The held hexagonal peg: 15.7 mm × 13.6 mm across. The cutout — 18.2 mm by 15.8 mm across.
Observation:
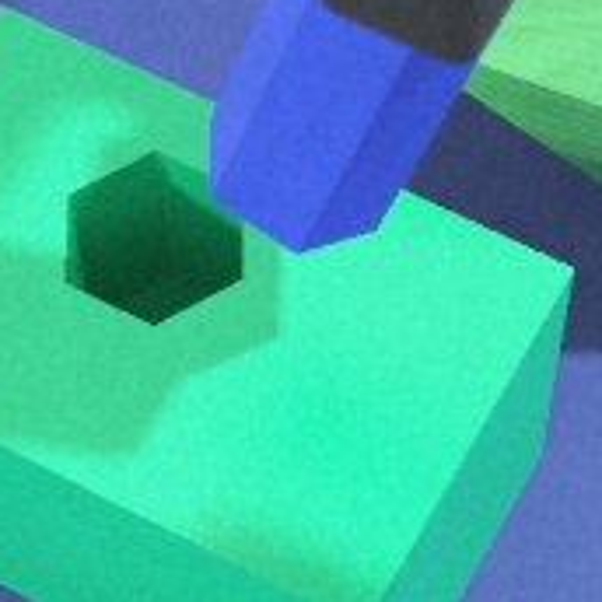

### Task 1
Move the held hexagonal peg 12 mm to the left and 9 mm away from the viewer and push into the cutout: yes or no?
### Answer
No. Tilt the held hexagonal peg's top 21° to the left and 6° toward the viewer, pivoting on its tip. Then make that move, and guide it straight in.
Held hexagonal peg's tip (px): (293, 175)
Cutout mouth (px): (154, 236)
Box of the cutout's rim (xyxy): [65, 154, 243, 320]
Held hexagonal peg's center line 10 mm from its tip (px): (337, 92)
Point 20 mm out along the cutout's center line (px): (135, 104)
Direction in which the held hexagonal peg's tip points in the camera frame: [-0.34, 0.48, 0.81]
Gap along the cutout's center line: 22 mm
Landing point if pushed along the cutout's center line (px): (298, 312)
